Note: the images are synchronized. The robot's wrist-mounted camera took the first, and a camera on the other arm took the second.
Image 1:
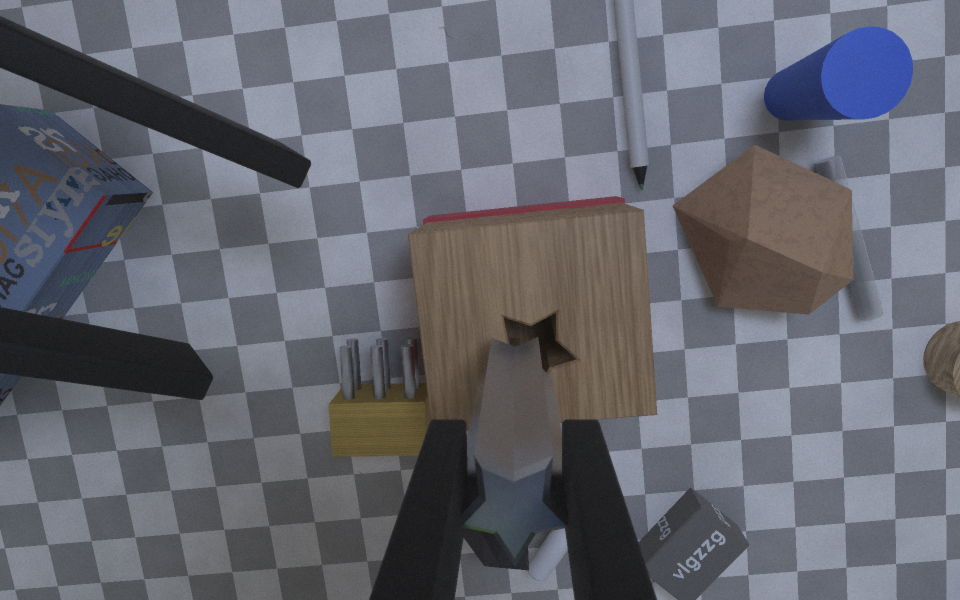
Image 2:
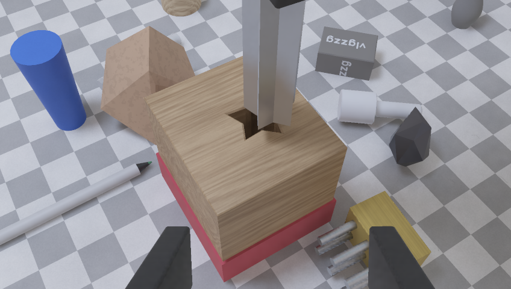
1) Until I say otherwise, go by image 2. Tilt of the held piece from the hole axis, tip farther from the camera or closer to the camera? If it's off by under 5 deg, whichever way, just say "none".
none

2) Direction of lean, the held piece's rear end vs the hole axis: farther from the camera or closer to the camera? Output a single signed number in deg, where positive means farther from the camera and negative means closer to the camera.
0

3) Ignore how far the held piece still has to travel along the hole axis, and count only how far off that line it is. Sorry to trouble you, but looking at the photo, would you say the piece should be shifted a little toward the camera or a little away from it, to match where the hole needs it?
away

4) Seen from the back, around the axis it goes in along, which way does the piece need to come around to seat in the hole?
Counterclockwise

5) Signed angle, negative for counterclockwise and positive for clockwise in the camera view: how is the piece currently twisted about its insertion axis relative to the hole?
5°

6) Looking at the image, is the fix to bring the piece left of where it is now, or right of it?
The fix is to bring it left.

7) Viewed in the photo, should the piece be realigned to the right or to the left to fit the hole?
Left
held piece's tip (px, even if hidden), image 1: (515, 366)
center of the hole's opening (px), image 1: (533, 350)
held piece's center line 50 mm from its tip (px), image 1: (514, 425)
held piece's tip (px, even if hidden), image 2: (270, 112)
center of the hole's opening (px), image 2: (257, 115)
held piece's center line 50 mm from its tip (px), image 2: (275, 22)
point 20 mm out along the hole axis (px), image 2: (258, 85)
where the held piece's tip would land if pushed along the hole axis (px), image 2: (270, 122)
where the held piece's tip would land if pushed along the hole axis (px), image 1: (515, 360)
